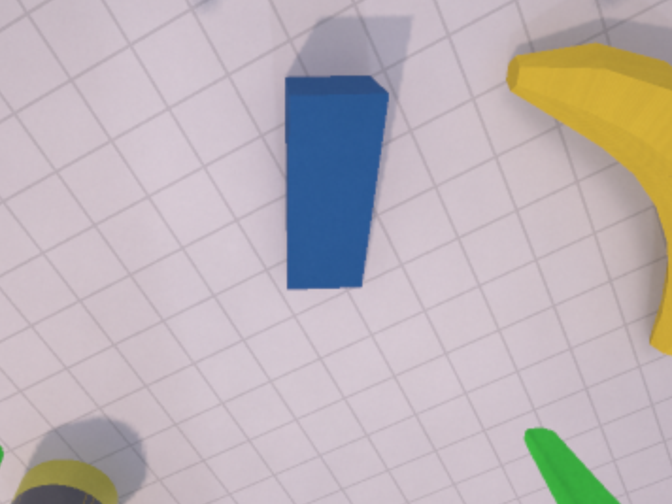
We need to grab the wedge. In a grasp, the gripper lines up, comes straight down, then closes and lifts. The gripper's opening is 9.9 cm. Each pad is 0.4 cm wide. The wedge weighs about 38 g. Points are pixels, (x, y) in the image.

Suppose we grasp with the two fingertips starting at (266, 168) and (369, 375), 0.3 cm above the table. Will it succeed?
No
